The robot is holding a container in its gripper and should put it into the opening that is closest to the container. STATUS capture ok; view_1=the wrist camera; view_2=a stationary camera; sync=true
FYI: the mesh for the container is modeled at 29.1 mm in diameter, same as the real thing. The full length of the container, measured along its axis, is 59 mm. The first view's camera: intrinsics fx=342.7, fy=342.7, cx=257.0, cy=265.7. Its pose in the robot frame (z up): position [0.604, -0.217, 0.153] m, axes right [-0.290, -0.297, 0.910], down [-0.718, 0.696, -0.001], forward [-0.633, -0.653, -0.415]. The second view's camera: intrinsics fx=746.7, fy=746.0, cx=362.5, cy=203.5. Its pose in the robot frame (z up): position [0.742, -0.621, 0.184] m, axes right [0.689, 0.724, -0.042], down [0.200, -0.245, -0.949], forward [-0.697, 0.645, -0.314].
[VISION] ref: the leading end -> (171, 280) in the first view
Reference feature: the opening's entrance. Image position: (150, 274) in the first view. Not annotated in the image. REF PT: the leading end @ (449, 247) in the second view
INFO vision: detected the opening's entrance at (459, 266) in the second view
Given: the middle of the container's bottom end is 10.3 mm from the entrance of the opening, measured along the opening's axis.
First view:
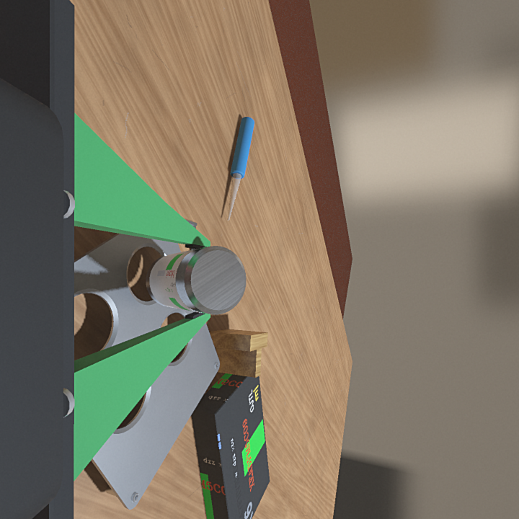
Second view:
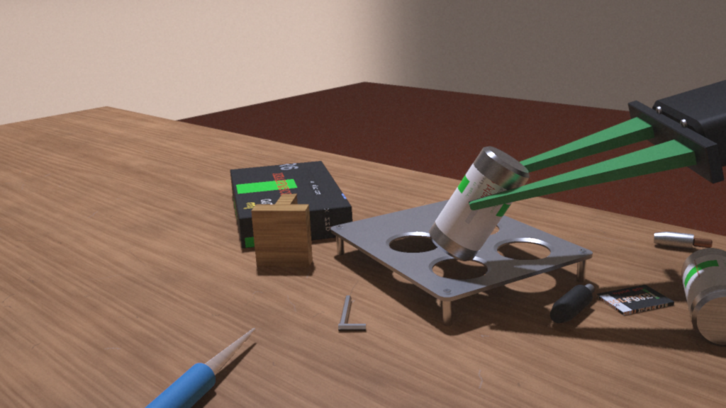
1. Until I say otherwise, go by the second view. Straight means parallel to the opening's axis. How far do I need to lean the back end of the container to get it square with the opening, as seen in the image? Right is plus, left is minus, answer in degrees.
-32°

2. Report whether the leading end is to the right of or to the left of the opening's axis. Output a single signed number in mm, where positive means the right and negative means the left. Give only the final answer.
-5.7

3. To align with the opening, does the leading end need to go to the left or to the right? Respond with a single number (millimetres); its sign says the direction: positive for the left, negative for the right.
-5.7

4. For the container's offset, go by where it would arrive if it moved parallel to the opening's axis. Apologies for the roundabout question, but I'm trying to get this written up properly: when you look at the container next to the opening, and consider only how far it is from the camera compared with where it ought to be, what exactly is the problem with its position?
It's too far from the camera
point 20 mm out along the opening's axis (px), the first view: (179, 274)
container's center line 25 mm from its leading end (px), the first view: (187, 280)
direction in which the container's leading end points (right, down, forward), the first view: [-0.55, 0.04, 0.83]
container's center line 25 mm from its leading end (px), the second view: (473, 211)
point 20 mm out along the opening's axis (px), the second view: (459, 233)
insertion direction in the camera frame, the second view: [0.04, 0.95, 0.31]
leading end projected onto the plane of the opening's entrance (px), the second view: (449, 264)
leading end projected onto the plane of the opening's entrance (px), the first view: (156, 280)
